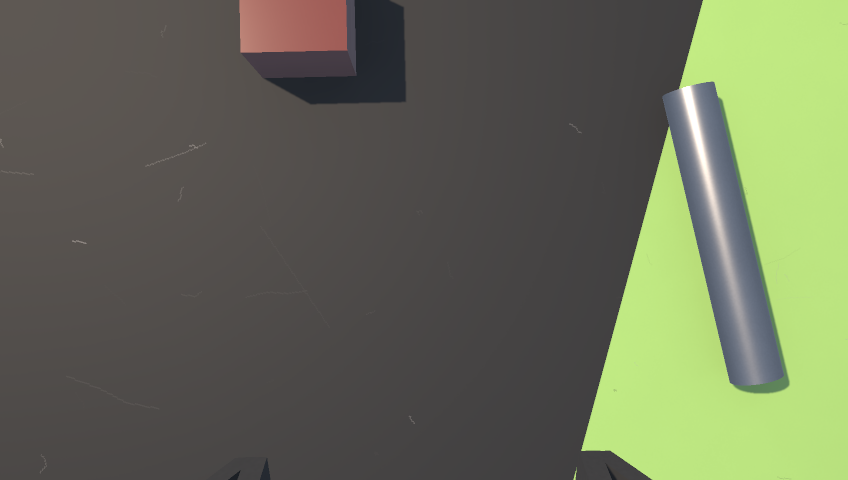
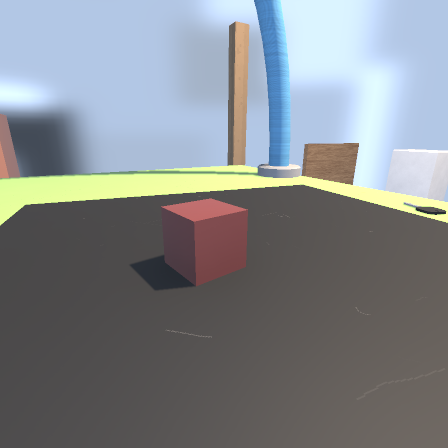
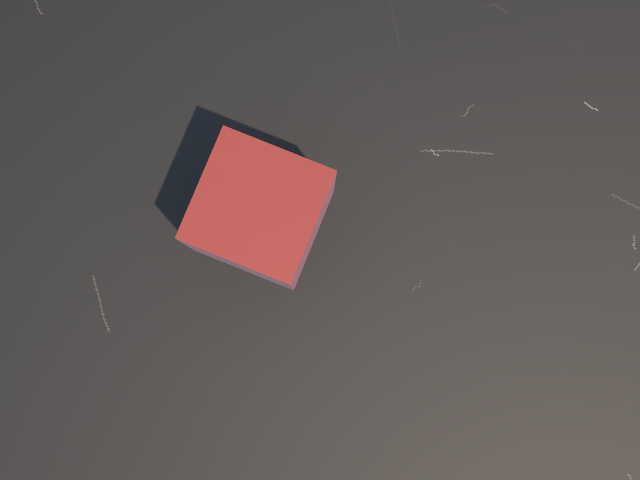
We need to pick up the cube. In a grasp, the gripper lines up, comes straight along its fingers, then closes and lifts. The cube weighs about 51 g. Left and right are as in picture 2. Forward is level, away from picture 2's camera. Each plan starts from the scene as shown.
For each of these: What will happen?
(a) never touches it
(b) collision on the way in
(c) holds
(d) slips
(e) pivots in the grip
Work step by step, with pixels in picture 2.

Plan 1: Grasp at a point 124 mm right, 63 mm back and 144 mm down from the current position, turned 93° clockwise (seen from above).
Open fingertips: [201, 192] and [244, 207]
Their height above the table: 42 mm
Way in: clear.
Between the pads: nothing. They close 2 mm short of it.
Answer: a

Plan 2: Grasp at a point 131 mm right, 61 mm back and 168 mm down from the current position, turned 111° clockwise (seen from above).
Open fingertips: [221, 222] and [245, 246]
Their height above the table: 18 mm
Way in: clear.
The fingers overlap it by 14 mm from their tips.
They meet a corner or a slope.
That's too steep for friction to hold.
Answer: d

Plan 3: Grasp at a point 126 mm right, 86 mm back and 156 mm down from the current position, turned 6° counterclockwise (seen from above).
Open fingertips: [189, 238] and [251, 219]
Their height above the table: 30 mm
Way in: clear.
The fingers overlap it by 11 mm from their tips.
Width at the pads: 39 mm
Once gripped, the pads press on it head-on.
Weight: about 51 g
Center of mass: [204, 237]
The pads can hold that.
Answer: c

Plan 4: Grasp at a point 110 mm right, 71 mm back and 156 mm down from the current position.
Open fingertips: [162, 227] and [228, 213]
Their height above the table: 30 mm
Way in: clear.
The fingers overlap it by 11 mm from their tips.
Width at the pads: 37 mm
Once gripped, the pads press on it head-on.
Weight: about 51 g
Center of mass: [204, 237]
The pads can hold that.
Answer: c

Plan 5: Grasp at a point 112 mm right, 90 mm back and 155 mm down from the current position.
Open fingertips: [159, 237] and [233, 220]
Their height above the table: 32 mm
Way in: a finger hits the cube at [226, 207].
Answer: b
